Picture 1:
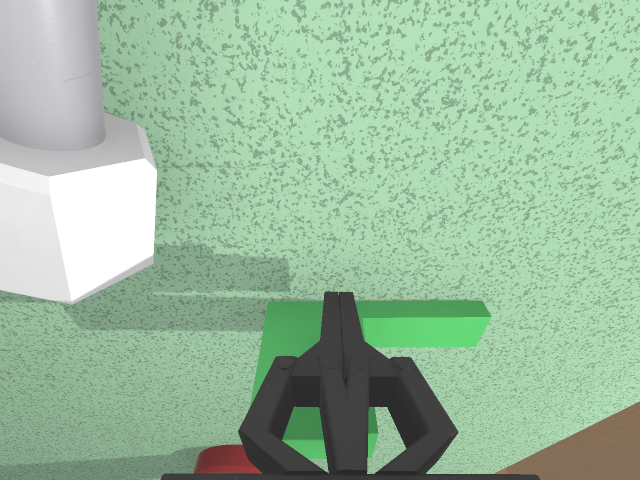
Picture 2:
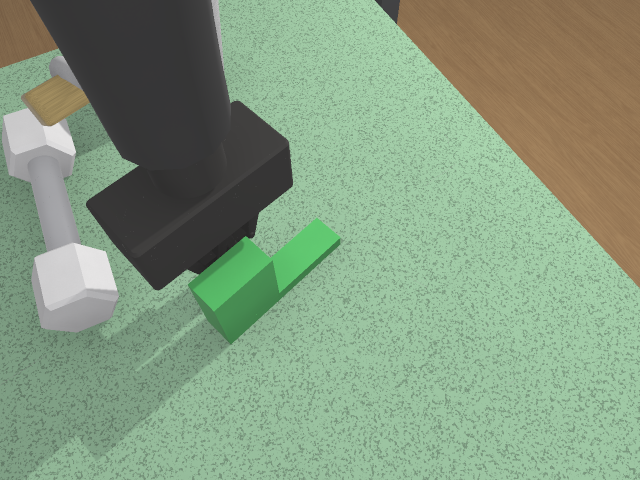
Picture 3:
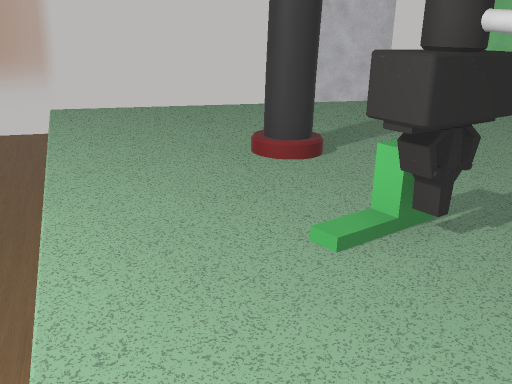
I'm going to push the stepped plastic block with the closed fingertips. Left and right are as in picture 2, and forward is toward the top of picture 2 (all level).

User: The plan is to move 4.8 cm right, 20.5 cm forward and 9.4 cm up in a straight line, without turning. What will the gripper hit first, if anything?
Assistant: Nothing
